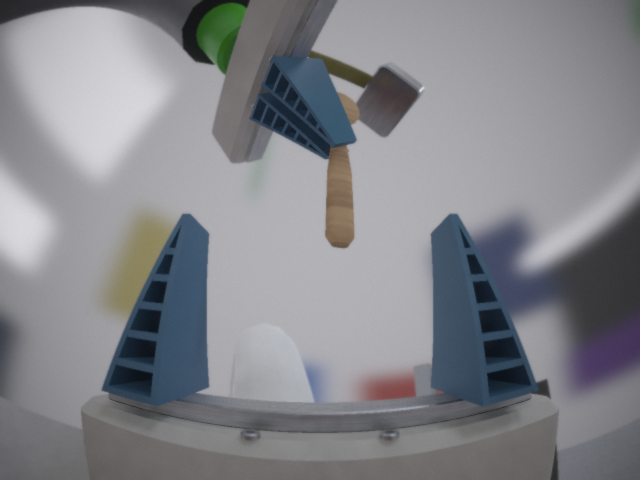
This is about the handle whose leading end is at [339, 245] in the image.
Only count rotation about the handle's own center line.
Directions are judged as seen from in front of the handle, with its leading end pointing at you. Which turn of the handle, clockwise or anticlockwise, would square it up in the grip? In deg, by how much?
clockwise, 13.5°
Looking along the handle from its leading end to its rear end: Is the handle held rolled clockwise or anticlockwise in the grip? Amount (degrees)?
anticlockwise, 13.5°
